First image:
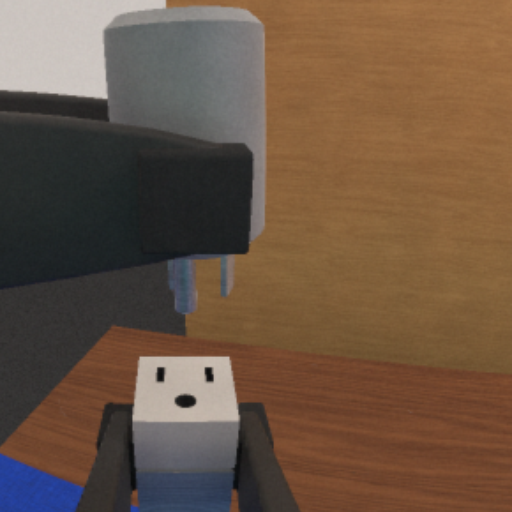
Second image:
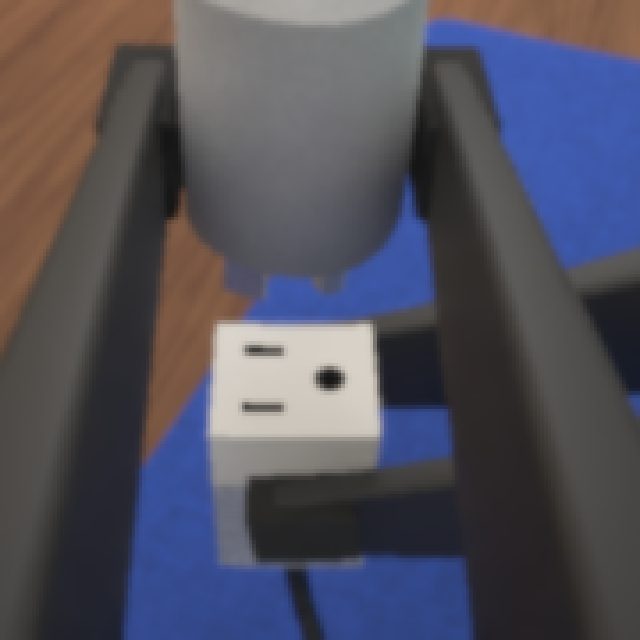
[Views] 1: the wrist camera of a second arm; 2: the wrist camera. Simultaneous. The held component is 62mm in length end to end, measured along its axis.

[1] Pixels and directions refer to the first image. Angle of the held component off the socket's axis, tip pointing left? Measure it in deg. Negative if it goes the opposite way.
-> -3
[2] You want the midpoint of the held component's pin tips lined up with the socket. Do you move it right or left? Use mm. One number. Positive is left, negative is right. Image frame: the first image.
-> 2.0
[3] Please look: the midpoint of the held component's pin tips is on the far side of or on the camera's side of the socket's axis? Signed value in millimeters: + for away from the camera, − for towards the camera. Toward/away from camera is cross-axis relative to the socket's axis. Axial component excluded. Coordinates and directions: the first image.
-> 0.7
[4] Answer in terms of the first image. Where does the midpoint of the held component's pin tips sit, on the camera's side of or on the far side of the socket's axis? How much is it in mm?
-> far side, 0.7 mm
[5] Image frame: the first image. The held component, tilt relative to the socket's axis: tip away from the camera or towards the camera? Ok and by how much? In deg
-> away, 1 deg
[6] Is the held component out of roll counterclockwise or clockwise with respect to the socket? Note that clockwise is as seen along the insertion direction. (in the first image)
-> clockwise
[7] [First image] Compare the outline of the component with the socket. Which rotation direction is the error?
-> Clockwise
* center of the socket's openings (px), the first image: x=185, y=386
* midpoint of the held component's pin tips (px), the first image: x=194, y=298
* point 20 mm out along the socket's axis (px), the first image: x=185, y=317
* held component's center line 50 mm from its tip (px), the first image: x=186, y=72
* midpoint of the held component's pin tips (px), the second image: x=292, y=274
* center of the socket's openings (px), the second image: x=294, y=378
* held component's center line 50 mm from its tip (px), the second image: x=301, y=13
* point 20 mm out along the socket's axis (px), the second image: x=296, y=304
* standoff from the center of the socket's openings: 24.7 mm
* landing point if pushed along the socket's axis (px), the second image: x=290, y=369
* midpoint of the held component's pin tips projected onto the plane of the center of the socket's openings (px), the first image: x=193, y=384
